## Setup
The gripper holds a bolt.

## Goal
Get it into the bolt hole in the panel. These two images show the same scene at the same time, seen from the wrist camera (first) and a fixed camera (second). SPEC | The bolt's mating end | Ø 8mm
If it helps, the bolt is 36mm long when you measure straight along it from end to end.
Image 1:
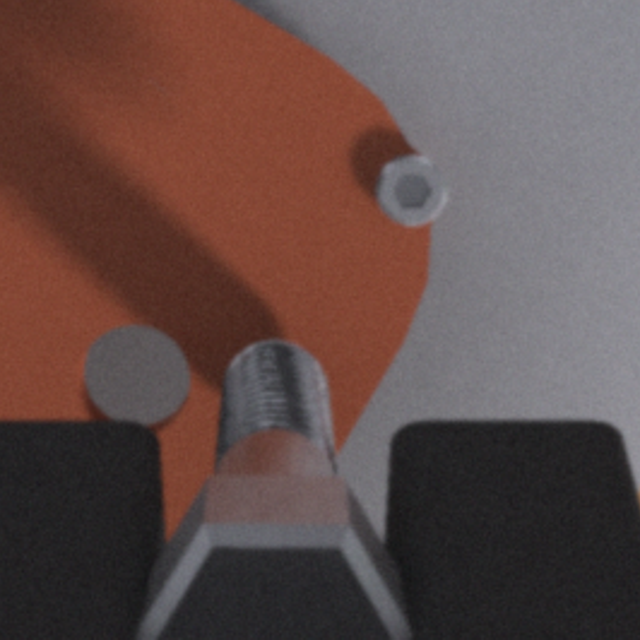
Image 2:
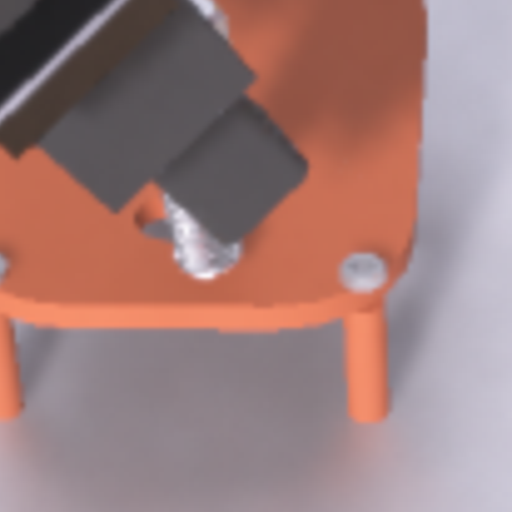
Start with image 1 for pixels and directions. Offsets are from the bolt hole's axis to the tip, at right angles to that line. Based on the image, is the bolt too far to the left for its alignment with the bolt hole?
No
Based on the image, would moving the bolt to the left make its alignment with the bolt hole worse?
No
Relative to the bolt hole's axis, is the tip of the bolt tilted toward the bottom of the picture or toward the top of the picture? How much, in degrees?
6° up
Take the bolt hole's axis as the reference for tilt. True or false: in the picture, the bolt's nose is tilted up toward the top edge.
True
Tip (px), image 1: [275, 388]
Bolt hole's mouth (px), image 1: [133, 381]
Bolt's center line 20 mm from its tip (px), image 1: [275, 508]
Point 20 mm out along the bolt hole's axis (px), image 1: [99, 462]
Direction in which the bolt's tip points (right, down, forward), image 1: [0.00, -0.09, 1.00]
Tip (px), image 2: [209, 255]
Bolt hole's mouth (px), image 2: [170, 217]
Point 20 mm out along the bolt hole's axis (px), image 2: [158, 80]
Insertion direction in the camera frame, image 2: [0.04, 0.70, 0.71]
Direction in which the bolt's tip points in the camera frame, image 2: [0.13, 0.66, 0.74]
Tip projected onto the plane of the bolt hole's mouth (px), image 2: [210, 268]
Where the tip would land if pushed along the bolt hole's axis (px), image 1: [275, 382]
